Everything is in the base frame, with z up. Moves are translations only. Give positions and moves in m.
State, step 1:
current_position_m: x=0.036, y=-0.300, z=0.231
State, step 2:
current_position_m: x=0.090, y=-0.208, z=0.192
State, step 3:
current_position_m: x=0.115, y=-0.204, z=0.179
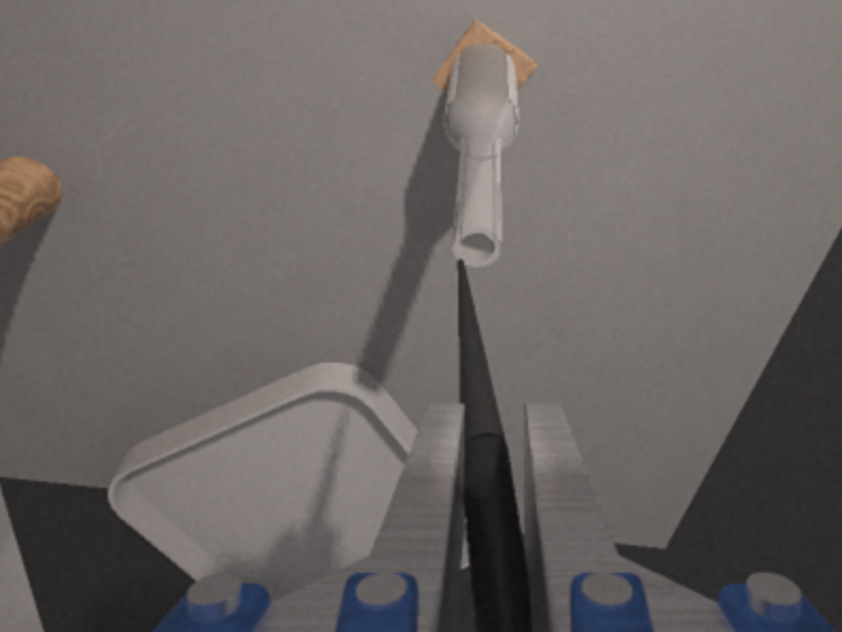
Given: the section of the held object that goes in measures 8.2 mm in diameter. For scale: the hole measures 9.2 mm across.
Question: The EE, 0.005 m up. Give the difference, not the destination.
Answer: x=0.000, y=0.000, z=0.005
